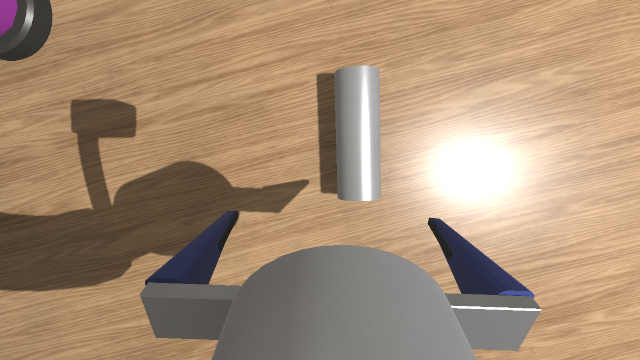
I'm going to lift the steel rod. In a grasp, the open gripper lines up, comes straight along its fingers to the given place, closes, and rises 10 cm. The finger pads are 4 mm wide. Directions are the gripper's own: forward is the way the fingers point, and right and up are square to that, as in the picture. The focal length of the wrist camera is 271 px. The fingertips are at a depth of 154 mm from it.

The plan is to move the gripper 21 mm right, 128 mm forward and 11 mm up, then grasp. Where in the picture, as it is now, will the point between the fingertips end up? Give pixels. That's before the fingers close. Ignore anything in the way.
[351, 133]

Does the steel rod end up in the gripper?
Yes
